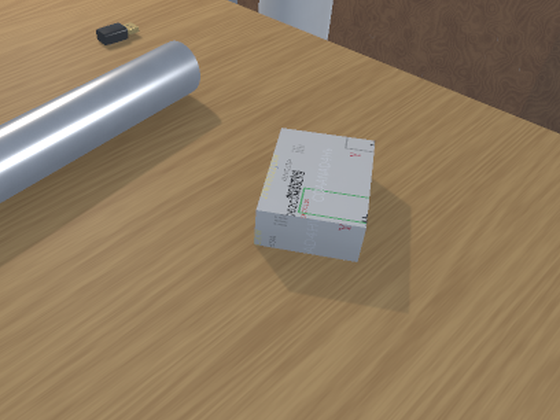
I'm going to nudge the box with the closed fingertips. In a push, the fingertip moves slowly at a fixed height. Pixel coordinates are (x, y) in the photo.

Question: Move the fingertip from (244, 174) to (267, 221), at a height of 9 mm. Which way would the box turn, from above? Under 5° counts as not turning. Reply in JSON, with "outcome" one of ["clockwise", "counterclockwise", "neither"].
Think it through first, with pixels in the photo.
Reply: In the photo, it goes mostly down.
The center of mass is at (316, 190). Projected to the push's height, it's at (316, 195).
The push's line passes left of the center of mass.
Pushing down, left of the center of mass, turns it counterclockwise.
Answer: {"outcome": "counterclockwise"}
